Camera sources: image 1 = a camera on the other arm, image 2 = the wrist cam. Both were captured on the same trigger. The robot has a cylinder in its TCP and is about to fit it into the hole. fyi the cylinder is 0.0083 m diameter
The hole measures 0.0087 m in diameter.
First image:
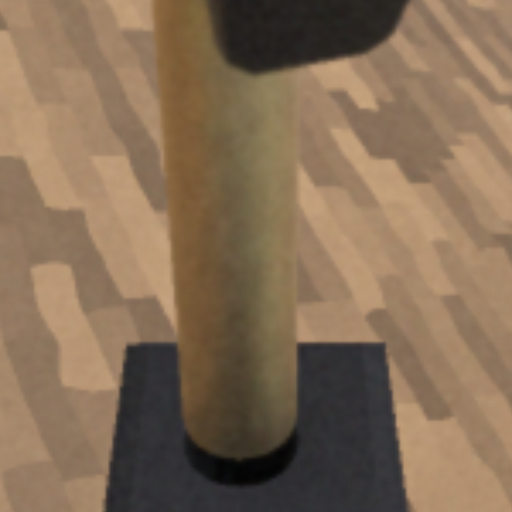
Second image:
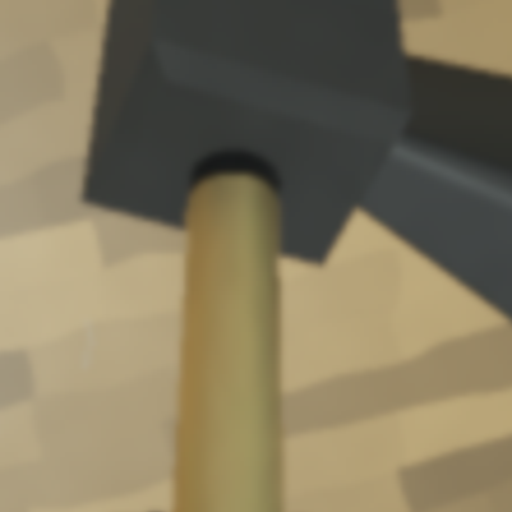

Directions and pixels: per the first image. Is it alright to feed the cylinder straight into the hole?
Yes. It's lined up and straight, so slide it straight in.
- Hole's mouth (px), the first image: [240, 439]
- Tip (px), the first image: [239, 412]
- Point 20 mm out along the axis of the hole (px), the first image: [233, 234]
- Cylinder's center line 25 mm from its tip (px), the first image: [230, 135]
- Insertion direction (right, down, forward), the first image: [0.03, 0.84, 0.55]
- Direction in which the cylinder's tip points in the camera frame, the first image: [0.03, 0.84, 0.55]
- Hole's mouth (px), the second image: [234, 183]
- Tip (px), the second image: [233, 207]
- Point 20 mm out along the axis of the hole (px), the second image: [230, 364]
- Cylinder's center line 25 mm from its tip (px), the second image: [228, 450]
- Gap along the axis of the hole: 2.9 mm
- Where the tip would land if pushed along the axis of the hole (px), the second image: [234, 183]
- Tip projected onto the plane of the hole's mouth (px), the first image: [240, 439]
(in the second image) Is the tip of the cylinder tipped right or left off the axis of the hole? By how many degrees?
0 deg
